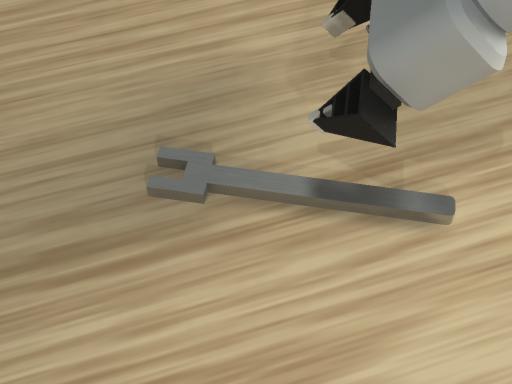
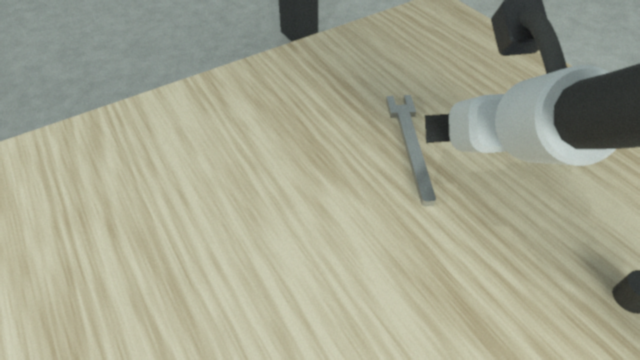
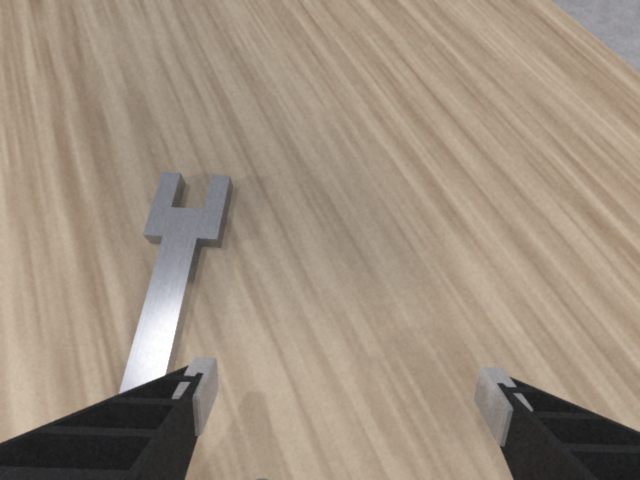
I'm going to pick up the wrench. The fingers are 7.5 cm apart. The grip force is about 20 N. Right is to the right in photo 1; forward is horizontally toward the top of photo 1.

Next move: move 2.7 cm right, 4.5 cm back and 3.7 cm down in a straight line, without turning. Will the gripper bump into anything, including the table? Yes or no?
Yes
